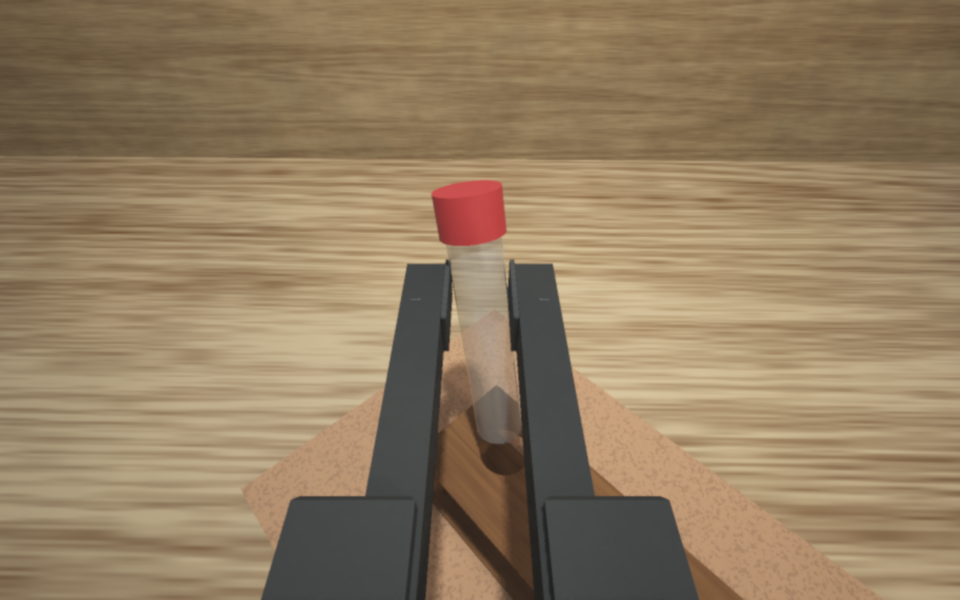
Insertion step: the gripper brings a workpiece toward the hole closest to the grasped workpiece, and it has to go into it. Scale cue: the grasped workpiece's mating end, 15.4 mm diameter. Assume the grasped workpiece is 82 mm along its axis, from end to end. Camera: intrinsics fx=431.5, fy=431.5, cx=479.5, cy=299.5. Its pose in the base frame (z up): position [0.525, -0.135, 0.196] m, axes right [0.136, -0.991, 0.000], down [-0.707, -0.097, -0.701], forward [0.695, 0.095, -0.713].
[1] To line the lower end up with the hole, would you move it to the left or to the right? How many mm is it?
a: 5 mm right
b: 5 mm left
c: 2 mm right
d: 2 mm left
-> c

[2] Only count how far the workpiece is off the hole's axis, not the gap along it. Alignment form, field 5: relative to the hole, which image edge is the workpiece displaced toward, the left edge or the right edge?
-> Left edge

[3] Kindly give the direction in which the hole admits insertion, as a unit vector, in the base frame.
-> [0.00, 0.00, -1.00]

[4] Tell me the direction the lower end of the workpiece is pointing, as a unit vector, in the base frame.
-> [-0.30, -0.17, -0.94]

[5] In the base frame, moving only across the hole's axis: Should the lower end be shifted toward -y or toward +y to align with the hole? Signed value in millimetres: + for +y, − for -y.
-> -2

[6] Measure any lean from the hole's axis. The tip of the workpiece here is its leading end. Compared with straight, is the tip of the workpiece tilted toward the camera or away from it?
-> The tip is tilted 18° toward the camera.

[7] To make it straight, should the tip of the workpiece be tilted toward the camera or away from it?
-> The tip should be tilted 18° away from the camera.

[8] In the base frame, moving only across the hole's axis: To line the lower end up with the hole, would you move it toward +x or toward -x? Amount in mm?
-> -x, 2 mm

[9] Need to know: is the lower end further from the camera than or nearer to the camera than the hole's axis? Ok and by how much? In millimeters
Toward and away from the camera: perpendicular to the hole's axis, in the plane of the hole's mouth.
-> further, 2 mm
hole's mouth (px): (504, 450)
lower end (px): (499, 428)
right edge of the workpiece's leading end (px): (520, 428)
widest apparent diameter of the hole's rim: 50 px
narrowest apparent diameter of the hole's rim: 47 px
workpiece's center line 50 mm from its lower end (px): (482, 299)
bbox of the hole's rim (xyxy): [479, 428, 528, 475]
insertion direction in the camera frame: [0.00, 0.70, 0.71]
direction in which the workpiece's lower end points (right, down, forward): [0.13, 0.89, 0.45]
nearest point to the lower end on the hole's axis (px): (505, 435)
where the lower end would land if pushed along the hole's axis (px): (498, 444)
